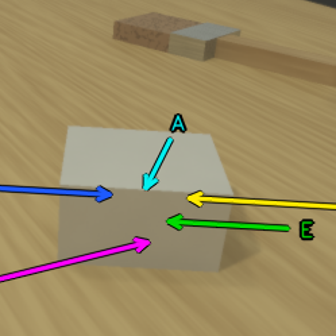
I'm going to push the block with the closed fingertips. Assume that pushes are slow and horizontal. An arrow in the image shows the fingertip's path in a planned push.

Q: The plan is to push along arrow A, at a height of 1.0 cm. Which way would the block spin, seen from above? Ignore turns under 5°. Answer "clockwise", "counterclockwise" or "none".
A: none
